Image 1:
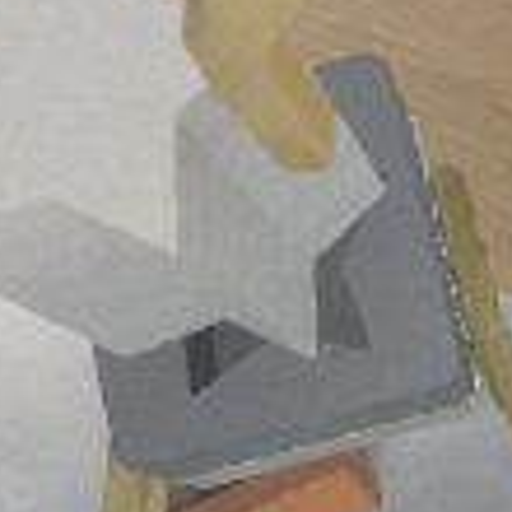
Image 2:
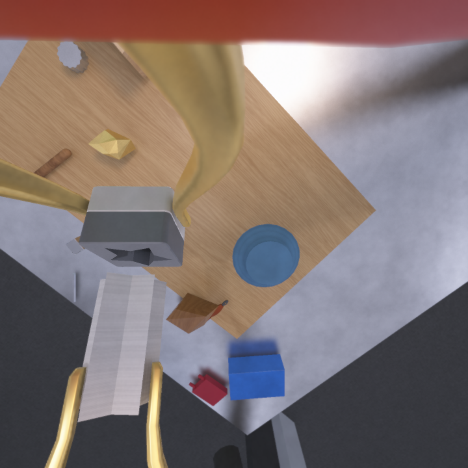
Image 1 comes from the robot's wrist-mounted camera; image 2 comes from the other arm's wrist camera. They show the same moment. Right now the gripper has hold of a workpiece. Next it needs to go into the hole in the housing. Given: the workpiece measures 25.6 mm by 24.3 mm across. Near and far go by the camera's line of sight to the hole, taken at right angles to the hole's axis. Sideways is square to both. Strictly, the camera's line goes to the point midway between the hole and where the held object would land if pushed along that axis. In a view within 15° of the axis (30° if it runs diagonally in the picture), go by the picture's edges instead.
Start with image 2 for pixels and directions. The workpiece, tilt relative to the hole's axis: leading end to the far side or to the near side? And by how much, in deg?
Near side, 1°
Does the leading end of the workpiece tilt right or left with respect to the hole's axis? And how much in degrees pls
0°
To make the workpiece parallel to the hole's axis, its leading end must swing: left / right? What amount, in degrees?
0°
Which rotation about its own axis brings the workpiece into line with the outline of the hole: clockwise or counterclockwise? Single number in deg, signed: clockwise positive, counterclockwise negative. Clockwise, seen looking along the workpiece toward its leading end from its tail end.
-16
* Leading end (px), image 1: [232, 233]
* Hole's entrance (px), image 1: [254, 255]
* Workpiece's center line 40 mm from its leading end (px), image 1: [71, 87]
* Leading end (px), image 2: [134, 279]
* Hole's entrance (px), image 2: [137, 257]
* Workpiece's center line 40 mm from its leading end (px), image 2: [116, 398]
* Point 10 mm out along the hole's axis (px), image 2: [134, 281]
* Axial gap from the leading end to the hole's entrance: 9.2 mm
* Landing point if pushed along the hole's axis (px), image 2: [137, 257]
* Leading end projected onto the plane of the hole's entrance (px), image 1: [256, 254]
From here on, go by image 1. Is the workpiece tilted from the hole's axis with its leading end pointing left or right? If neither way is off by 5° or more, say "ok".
ok
